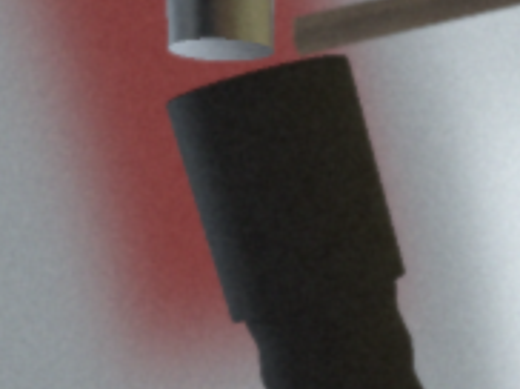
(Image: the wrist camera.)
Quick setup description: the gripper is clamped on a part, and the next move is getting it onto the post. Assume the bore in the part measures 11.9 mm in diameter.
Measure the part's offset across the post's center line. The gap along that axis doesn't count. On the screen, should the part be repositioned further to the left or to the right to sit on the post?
It should be repositioned further to the left.

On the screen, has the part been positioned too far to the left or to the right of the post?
It has been positioned too far to the right.

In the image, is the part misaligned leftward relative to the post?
No

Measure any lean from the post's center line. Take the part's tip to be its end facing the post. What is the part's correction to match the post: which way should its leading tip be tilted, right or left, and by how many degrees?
Right, 16 degrees

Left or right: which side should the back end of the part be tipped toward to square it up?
Left

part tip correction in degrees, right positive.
16

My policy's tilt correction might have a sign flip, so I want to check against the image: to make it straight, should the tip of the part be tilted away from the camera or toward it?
The tip should be tilted away from the camera.
